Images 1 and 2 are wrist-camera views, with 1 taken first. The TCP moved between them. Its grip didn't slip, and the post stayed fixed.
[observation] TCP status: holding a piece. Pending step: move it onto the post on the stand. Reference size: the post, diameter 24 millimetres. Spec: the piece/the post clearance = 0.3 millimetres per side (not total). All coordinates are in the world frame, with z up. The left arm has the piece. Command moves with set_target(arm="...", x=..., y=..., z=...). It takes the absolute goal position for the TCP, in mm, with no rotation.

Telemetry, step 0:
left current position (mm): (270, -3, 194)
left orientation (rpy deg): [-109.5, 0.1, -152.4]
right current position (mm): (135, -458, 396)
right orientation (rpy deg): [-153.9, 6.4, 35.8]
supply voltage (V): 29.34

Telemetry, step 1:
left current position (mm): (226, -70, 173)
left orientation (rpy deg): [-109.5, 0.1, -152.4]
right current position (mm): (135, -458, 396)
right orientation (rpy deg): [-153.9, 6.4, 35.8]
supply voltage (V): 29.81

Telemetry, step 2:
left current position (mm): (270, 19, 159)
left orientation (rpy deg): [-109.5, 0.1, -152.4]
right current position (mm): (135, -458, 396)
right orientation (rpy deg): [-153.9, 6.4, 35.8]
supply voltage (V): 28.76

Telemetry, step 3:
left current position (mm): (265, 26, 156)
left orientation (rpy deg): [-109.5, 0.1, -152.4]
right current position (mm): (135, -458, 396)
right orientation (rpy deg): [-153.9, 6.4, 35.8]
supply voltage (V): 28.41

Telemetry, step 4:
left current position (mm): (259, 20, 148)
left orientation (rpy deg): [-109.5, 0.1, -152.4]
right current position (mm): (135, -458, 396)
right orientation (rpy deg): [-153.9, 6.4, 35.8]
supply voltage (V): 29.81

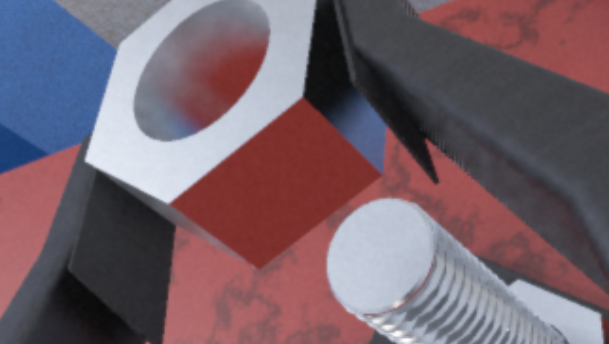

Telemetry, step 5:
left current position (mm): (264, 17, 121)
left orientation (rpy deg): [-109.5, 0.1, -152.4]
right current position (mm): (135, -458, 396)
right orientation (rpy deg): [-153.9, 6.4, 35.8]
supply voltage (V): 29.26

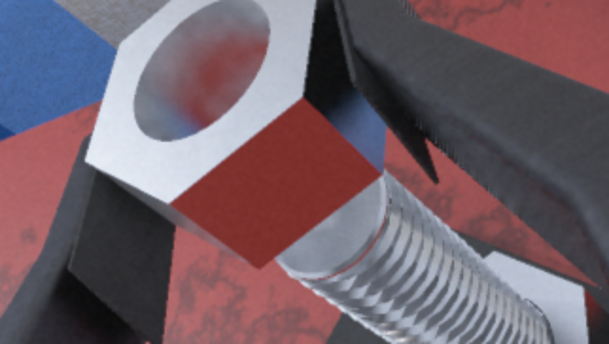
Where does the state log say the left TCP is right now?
(264, 17, 121)
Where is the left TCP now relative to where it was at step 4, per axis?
(5, -3, -27)
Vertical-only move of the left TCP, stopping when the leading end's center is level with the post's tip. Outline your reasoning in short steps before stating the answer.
Now at (264, 17, 121)
Move by (0, 0, -15)
x: 264 + 0 = 264
y: 17 + 0 = 17
z: 121 - 15 = 106
So: set_target(arm="left", x=264, y=17, z=106)
